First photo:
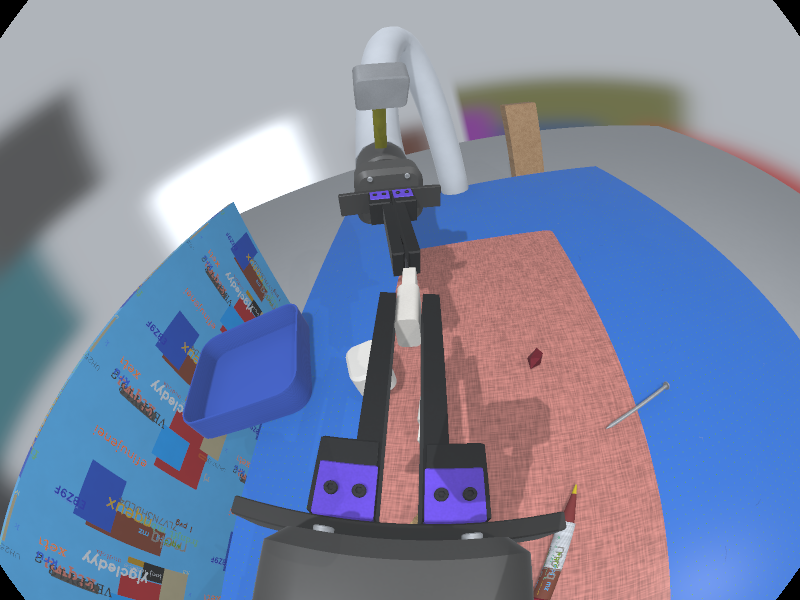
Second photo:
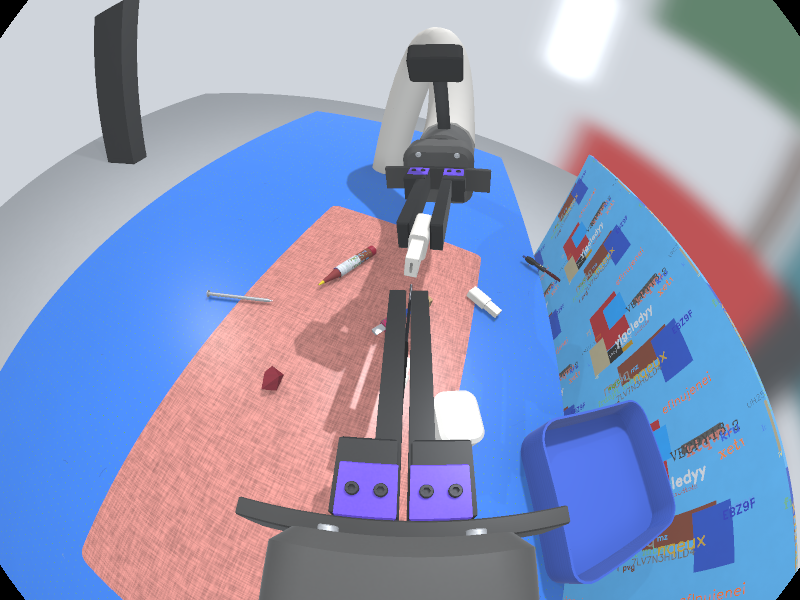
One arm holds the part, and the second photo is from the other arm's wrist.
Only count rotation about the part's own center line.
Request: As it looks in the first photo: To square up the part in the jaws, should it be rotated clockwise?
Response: Yes
